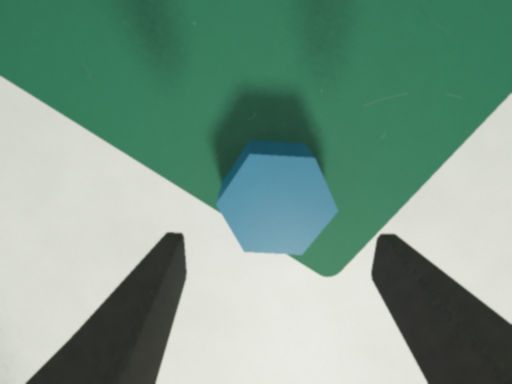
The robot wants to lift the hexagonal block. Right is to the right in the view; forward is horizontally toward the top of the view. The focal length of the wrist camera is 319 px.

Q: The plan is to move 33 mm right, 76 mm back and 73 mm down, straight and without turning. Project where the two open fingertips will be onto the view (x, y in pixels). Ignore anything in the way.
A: (270, 294) and (367, 295)

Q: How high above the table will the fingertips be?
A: -8 mm

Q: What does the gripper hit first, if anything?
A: The table

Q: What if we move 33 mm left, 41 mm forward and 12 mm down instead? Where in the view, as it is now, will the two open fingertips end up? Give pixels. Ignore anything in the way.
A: (74, 120) and (271, 123)

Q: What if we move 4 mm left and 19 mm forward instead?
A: (168, 201) and (369, 203)
